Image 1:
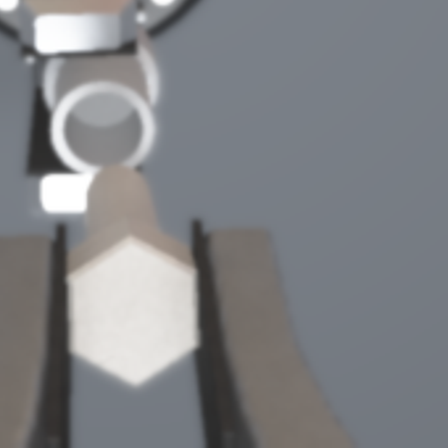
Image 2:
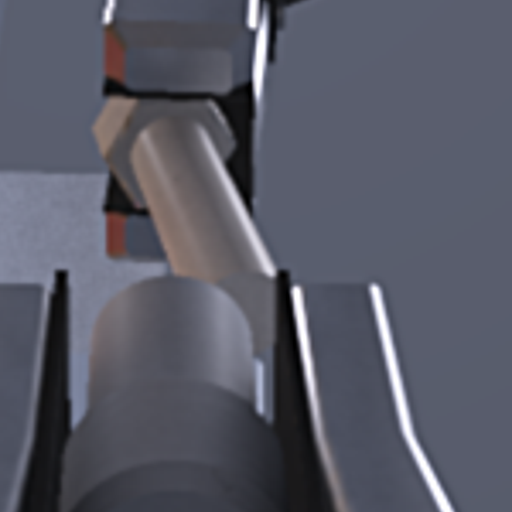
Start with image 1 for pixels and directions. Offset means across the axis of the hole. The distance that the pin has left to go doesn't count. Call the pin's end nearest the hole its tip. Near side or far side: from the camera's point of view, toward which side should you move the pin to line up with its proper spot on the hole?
Near side
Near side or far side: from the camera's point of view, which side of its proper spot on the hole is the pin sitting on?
Far side
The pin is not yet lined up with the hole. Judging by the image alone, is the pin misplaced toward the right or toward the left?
Toward the right
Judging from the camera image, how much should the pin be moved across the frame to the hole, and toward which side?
1.4 mm toward the left
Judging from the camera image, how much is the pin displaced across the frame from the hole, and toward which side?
1.4 mm toward the right
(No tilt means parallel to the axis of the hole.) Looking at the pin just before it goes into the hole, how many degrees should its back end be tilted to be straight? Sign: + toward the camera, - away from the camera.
-12°
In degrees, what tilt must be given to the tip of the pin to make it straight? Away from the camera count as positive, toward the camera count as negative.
-12°
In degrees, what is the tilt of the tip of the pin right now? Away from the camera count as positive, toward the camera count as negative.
+12°
